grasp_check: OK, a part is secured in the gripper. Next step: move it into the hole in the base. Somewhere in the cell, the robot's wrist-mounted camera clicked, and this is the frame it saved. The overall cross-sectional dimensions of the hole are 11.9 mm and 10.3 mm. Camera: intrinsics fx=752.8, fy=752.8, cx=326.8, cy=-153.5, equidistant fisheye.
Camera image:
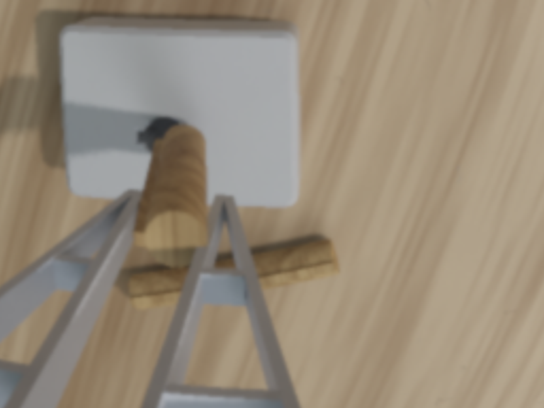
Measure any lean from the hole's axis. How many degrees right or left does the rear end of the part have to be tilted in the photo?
8.9° left.

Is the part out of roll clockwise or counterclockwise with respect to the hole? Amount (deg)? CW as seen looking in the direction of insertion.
Clockwise, 0.4°

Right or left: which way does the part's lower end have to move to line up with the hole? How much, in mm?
Left, 5.8 mm

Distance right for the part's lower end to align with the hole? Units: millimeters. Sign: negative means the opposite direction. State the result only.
-5.8
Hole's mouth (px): (164, 138)
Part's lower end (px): (184, 145)
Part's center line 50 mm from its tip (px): (176, 227)
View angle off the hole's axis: 20.0°
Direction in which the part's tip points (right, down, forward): [-0.16, 0.11, 0.98]
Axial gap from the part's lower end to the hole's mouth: 5.5 mm
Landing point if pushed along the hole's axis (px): (188, 138)
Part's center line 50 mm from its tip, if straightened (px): (129, 225)
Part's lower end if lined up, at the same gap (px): (159, 144)
